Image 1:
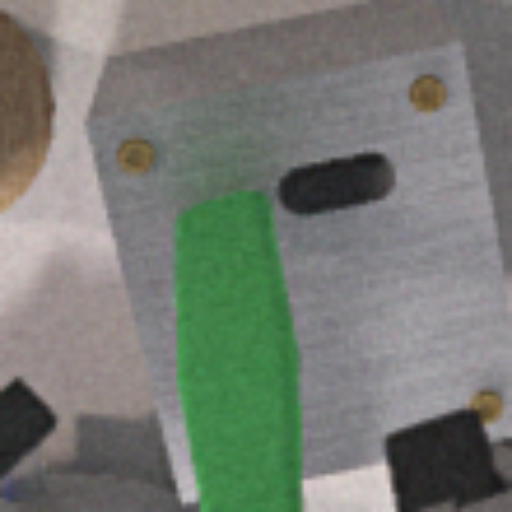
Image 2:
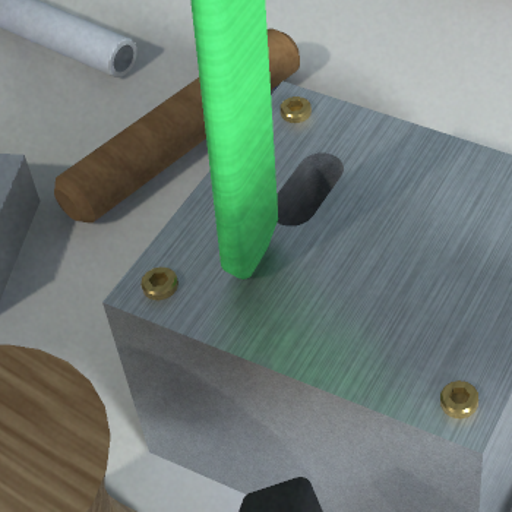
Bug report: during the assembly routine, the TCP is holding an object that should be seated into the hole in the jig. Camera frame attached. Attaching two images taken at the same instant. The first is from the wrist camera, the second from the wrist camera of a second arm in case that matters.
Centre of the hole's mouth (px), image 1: x=337, y=184
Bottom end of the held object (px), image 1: x=221, y=206
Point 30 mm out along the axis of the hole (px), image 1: x=353, y=262
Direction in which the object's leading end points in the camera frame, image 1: [-0.04, -0.26, 0.96]
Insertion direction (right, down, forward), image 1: [0.00, -0.24, 0.97]
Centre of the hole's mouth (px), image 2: x=306, y=188
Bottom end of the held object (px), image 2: x=251, y=258
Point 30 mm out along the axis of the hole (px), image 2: x=290, y=29
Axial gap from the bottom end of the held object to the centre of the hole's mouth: 0 mm
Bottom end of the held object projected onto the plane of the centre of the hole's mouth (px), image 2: x=251, y=260
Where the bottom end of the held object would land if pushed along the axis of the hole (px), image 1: x=221, y=205
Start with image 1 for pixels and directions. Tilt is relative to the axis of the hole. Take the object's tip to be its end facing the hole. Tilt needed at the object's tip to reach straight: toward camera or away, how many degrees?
Away, 1.7°
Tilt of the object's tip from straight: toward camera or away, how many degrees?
Toward, 1.7°
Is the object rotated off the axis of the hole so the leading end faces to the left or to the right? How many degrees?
Left, 2.2 degrees
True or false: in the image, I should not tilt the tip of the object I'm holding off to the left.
True
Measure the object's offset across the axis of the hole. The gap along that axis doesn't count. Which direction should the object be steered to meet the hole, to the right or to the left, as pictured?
It should be steered to the right.
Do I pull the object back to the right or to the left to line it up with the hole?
right
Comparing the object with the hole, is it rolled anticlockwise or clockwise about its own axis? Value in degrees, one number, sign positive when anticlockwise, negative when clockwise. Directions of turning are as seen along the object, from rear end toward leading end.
+5.1
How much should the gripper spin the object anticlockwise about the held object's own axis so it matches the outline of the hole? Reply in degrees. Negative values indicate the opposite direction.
-5.1
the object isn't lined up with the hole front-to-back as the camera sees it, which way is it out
back, away from the camera
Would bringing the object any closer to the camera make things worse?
No
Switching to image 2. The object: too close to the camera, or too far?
Too close
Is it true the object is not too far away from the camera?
Yes
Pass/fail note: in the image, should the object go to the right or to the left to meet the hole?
To the right
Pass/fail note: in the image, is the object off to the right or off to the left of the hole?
Off to the left
